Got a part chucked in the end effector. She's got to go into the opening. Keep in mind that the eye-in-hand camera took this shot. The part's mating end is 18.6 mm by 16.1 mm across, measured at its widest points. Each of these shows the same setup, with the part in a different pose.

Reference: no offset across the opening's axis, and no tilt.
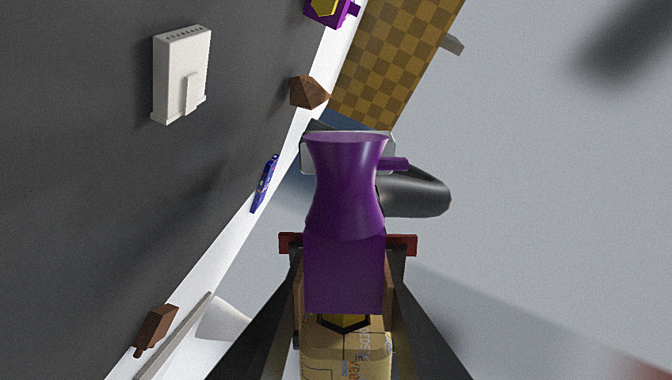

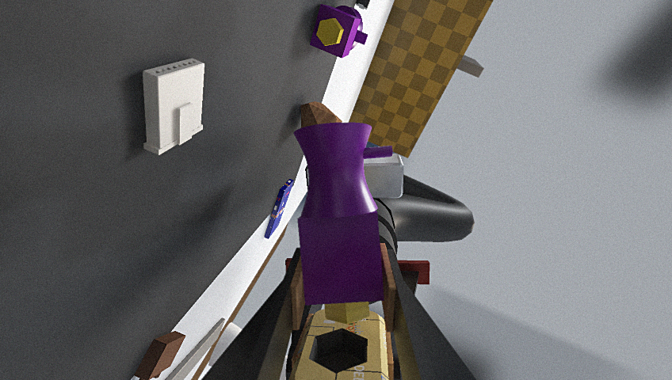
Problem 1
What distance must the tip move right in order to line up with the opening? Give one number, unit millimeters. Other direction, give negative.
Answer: -3.6
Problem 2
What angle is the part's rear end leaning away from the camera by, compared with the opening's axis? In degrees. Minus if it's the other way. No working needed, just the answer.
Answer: 8.3
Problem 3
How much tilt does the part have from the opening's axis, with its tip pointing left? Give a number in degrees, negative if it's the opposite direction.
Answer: -3.3
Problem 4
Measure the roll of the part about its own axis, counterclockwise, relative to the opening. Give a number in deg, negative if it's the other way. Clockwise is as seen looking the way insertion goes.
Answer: 3.1
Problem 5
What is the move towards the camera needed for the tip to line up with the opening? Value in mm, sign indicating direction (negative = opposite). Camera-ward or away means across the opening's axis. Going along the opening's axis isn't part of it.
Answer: 5.7
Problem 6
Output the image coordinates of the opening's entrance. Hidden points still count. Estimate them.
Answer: [339, 348]
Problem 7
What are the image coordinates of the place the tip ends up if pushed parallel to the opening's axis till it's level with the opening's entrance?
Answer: [348, 337]

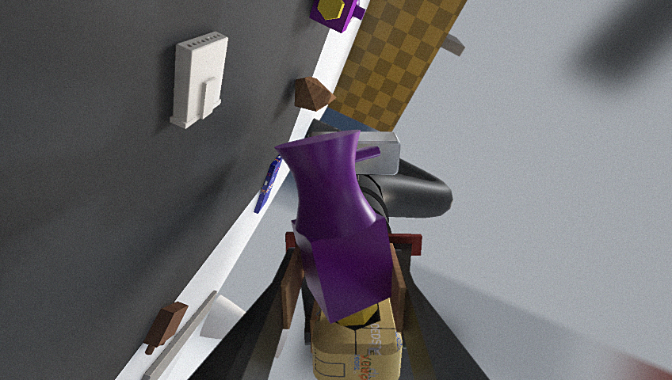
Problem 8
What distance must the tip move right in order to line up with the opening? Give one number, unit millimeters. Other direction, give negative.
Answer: -0.2
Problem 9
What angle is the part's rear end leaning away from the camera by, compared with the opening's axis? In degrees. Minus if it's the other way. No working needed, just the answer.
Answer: 0.7
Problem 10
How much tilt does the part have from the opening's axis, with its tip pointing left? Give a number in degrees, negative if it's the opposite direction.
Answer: -11.9
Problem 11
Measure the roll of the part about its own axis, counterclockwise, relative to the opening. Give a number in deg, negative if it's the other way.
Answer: 23.8
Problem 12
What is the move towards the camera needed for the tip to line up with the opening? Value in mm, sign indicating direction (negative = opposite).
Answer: -4.2
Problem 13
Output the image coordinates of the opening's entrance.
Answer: [354, 310]
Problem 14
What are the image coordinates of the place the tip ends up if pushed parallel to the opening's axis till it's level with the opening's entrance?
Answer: [354, 317]

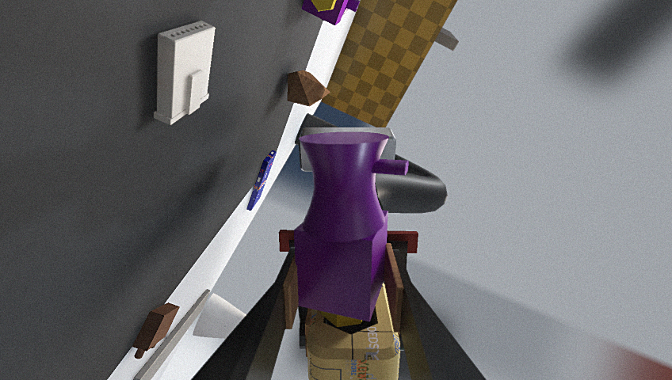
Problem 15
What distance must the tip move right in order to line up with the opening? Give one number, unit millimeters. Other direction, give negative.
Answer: 2.3
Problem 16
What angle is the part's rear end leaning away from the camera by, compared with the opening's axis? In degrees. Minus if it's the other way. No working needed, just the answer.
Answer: 0.0
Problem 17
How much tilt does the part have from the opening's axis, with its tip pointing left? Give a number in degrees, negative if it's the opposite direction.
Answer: -0.4
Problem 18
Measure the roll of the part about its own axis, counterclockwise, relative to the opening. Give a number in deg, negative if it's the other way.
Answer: -17.8
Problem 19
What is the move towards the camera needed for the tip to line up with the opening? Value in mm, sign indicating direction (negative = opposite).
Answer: 0.0
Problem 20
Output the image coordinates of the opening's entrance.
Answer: [350, 312]
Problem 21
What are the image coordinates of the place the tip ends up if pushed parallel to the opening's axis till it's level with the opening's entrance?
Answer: [344, 312]

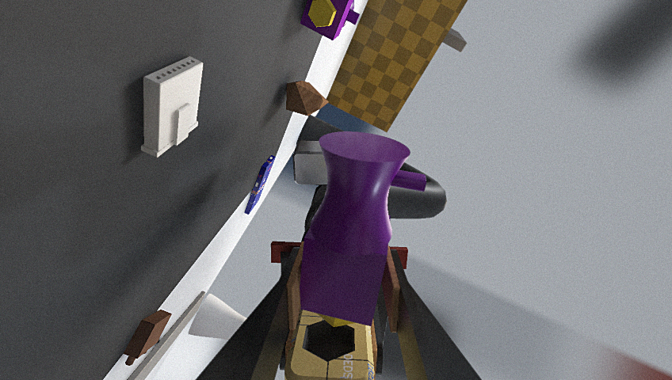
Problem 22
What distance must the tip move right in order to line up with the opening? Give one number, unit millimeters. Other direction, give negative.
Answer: -3.1
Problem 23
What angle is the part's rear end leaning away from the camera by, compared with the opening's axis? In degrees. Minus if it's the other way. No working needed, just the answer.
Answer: -5.6
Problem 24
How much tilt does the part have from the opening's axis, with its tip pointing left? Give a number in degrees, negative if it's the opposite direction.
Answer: 5.3
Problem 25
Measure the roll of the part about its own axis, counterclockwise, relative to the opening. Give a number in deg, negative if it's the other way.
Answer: -8.6
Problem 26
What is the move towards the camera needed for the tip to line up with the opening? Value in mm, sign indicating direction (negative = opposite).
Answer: 2.2
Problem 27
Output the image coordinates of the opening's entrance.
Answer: [329, 337]
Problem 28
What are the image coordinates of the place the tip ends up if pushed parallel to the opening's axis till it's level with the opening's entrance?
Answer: [337, 333]

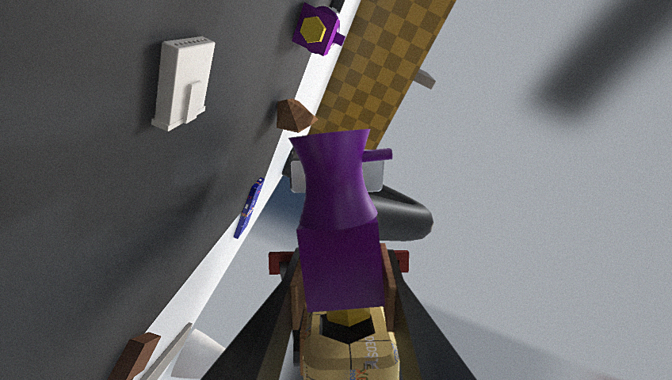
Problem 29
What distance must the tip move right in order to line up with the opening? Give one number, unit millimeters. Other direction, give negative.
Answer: -1.0
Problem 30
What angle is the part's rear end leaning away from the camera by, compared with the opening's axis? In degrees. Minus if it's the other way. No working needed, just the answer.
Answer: 0.0
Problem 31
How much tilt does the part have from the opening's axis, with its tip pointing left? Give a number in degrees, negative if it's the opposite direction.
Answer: -6.2
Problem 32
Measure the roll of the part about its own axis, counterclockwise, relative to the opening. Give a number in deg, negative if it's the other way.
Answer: -4.0
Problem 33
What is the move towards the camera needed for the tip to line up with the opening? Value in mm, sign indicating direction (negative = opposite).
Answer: 1.9
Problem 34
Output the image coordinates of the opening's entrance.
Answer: [346, 323]
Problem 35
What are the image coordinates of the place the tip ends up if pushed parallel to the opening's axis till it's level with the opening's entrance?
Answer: [349, 320]

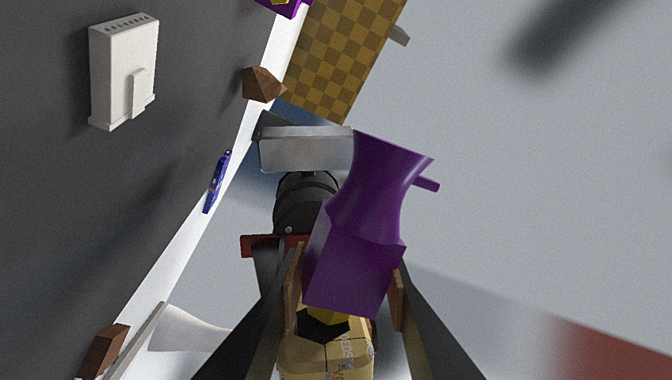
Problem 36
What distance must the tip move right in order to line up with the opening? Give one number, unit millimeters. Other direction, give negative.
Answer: -1.8
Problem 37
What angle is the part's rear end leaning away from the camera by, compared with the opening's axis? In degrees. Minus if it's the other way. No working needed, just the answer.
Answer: 3.0
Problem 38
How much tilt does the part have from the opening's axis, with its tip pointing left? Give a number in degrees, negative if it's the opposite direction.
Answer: 19.4
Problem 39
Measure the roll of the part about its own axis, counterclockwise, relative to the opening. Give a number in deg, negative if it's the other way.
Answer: 0.2
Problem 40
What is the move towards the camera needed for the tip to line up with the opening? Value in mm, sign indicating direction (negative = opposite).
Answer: 2.8
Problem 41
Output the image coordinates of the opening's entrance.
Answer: [321, 321]
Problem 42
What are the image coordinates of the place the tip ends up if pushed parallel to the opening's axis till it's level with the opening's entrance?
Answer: [325, 315]

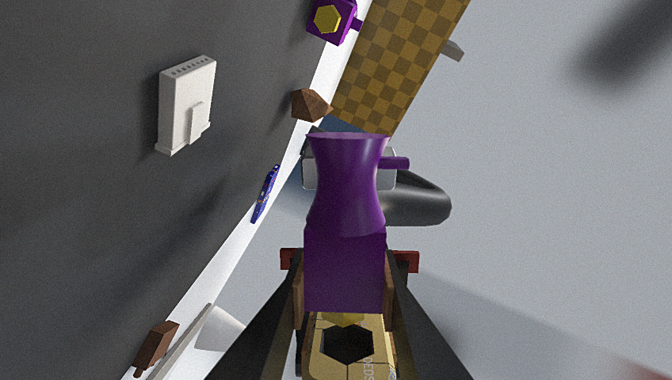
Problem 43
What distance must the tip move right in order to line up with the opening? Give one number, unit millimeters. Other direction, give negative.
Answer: 1.7
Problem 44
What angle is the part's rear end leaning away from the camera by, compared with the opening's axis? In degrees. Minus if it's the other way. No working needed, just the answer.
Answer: 1.1
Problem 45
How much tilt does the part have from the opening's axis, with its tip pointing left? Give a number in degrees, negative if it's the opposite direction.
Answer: 0.5
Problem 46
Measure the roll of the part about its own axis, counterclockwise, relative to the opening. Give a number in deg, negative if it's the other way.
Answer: 0.0
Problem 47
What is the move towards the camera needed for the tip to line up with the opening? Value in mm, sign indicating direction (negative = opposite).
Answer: 3.0
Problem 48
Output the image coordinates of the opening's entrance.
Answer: [346, 341]
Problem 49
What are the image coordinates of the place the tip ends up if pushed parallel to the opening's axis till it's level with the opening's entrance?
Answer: [342, 335]
